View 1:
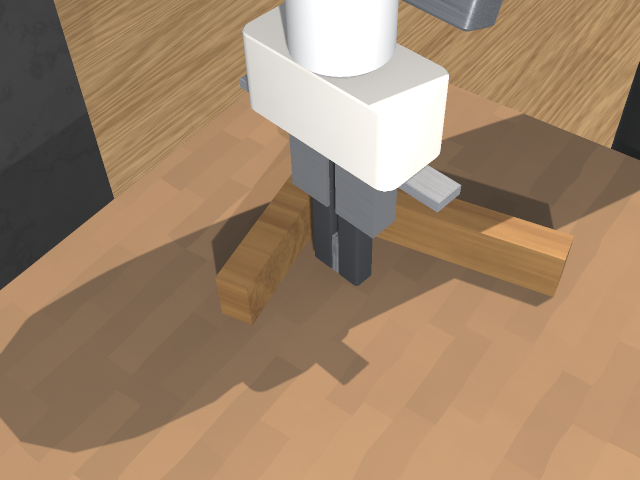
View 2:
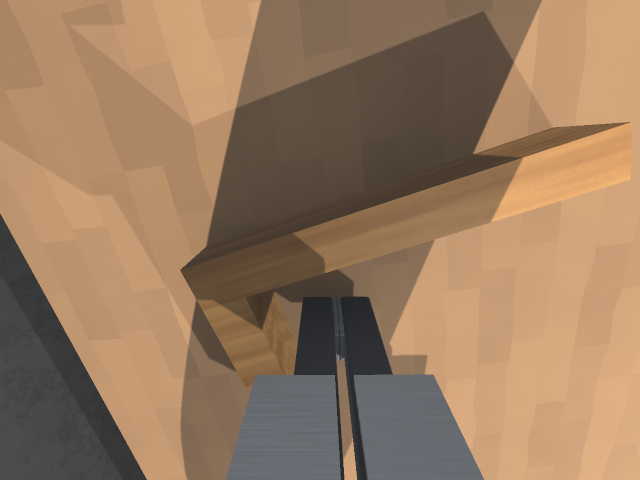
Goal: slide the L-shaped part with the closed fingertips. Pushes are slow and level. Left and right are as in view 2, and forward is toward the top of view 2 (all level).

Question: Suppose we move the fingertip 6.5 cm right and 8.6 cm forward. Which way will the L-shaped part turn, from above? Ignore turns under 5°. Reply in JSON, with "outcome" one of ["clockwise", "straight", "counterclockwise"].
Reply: {"outcome": "counterclockwise"}

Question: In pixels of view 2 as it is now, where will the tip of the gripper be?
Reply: (518, 106)

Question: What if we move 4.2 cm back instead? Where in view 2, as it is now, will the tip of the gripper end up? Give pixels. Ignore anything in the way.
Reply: (334, 377)

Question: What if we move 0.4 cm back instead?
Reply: (335, 315)
